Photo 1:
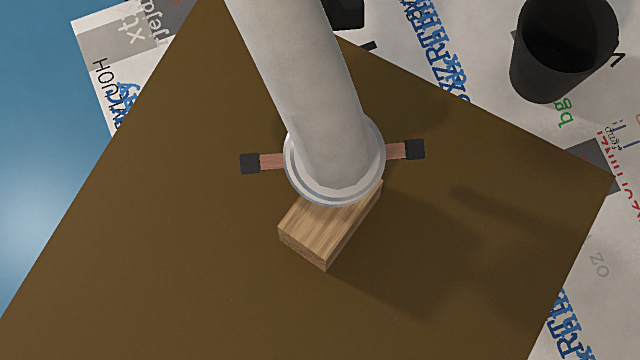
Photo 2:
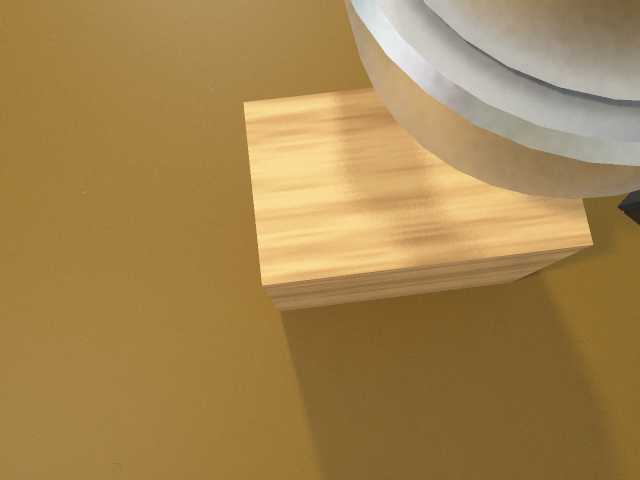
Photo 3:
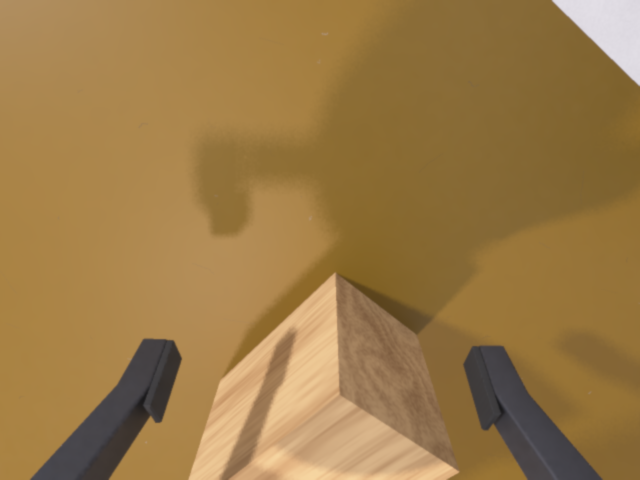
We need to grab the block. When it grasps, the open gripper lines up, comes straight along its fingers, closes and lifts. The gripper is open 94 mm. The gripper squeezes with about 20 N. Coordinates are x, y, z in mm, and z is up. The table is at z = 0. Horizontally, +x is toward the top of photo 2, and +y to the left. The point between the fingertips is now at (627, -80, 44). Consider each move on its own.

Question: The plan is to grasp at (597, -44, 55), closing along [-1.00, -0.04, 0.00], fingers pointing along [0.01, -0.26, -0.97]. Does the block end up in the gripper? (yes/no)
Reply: yes

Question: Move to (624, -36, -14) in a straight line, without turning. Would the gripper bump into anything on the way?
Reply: Yes.

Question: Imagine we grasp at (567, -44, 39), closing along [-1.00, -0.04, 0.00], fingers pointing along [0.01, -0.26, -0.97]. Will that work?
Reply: No.

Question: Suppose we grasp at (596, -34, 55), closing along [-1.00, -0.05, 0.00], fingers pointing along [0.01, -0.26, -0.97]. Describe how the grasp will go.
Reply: It's held firmly, and lifts cleanly.

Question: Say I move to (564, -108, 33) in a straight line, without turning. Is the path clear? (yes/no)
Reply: no

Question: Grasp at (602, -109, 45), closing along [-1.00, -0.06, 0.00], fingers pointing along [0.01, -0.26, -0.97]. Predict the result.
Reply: The fingers miss it, and close on air.
